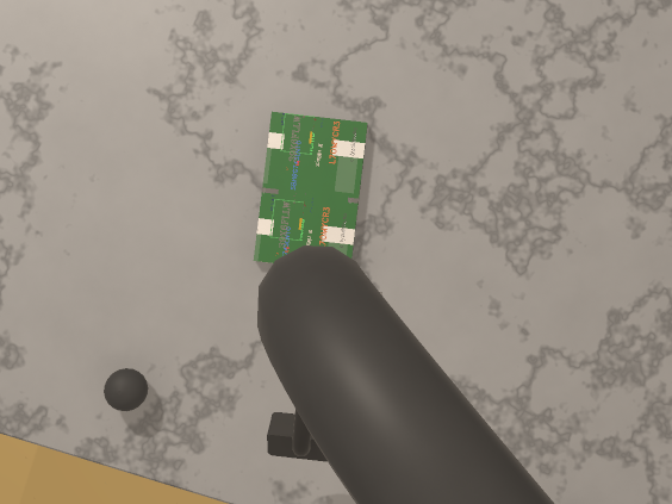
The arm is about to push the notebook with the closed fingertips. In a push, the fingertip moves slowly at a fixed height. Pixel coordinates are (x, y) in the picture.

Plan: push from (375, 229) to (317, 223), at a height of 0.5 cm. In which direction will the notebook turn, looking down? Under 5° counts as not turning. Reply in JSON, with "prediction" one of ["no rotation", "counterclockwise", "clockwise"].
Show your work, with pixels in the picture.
In the picture, it goes mostly left.
The center of mass is at (311, 191).
The push's line passes below the center of mass.
Pushing left, below the center of mass, turns it clockwise.
Answer: {"prediction": "clockwise"}
